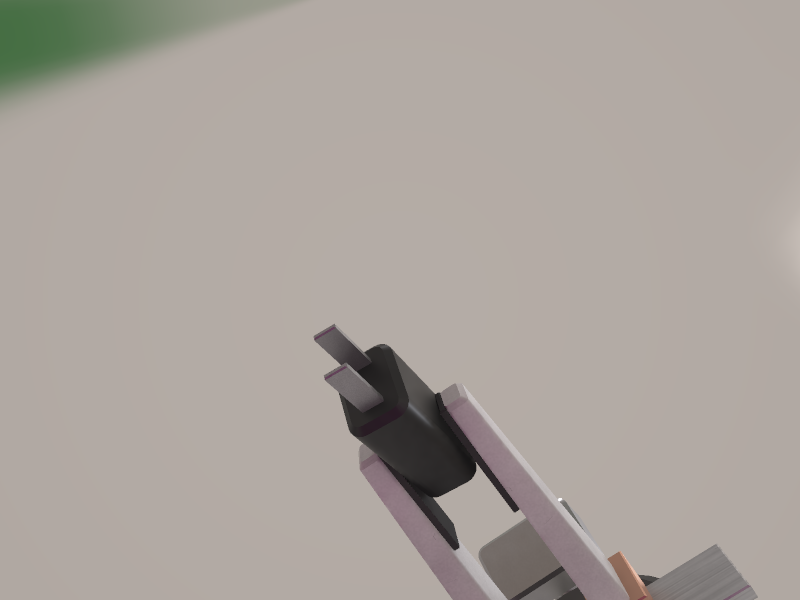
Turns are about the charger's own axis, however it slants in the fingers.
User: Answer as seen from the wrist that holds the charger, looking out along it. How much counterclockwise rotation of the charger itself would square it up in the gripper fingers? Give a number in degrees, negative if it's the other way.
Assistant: -6
